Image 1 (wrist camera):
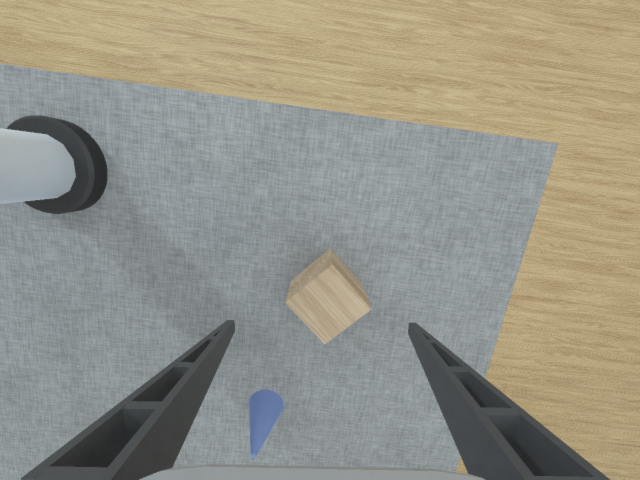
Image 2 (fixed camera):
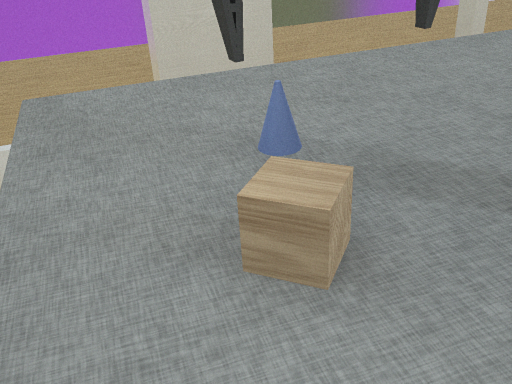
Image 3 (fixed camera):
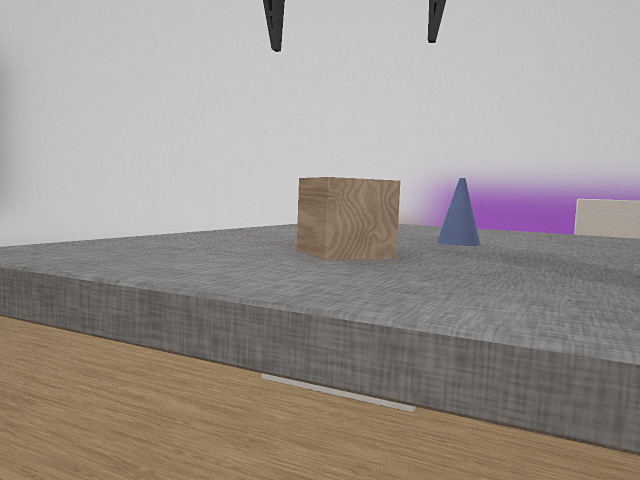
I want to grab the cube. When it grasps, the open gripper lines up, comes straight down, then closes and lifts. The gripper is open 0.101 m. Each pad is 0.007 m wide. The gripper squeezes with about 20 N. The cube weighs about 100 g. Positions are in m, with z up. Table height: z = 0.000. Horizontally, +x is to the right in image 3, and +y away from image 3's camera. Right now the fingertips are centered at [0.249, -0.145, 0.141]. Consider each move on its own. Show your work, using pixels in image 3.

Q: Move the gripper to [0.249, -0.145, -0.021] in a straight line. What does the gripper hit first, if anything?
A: Path of the gripper's tip: [350, 46] to [339, 289]
Height above the table: 0.141 m to -0.021 m
After 0.142 m, a finger hits the table at [265, 255].
Answer: The table

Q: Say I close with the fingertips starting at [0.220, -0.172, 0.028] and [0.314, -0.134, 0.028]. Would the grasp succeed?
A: Open fingertips: [298, 218] and [434, 221]
Their height above the table: 0.028 m
Way in: clear.
Between the pads: nothing. They close 0.008 m to the side of it.
Answer: No.

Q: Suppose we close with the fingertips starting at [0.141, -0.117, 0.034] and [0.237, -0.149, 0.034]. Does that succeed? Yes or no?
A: Open fingertips: [193, 202] and [325, 208]
Their height above the table: 0.034 m
Way in: a finger hits the cube at [334, 177].
Answer: No

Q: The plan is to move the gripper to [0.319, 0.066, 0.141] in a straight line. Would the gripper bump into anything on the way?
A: Path of the gripper's tip: [350, 46] to [403, 105]
Height above the table: 0.141 m to 0.141 m
Nothing is in the way.
Answer: No.

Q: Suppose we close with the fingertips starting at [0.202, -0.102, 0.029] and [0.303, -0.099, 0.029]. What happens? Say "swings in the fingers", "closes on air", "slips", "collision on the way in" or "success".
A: Open fingertips: [278, 211] and [410, 216]
Their height above the table: 0.029 m
Way in: clear.
The fingers overlap it by 0.026 m from their tips.
Width at the pads: 0.060 m
Once gripped, the pads press on it about 10° from head-on.
Weight: about 100 g
Center of mass: [346, 217], 0.017 m horizontally from the middle of where it's gripped
The pads can hold that.
Answer: success

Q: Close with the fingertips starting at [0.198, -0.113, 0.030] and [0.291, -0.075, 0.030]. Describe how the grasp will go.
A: Open fingertips: [271, 210] and [391, 213]
Their height above the table: 0.030 m
Way in: clear.
The fingers overlap it by 0.025 m from their tips.
Width at the pads: 0.054 m
Once gripped, the pads press on it head-on.
Weight: about 100 g
Center of mass: [346, 217], 0.023 m horizontally from the middle of where it's gripped
The pads can hold that.
Answer: It's held firmly, and lifts cleanly.

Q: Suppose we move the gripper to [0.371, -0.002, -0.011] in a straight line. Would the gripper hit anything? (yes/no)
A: Path of the gripper's tip: [350, 46] to [460, 256]
Height above the table: 0.141 m to -0.011 m
After 0.225 m, a finger hits the table at [397, 242].
Answer: yes

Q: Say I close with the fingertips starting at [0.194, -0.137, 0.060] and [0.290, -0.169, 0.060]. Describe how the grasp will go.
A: Open fingertips: [264, 168] and [412, 171]
Their height above the table: 0.060 m
Way in: clear.
Between the pads: nothing. They close 0.004 m short of it.
Answer: The fingers miss it, and close on air.
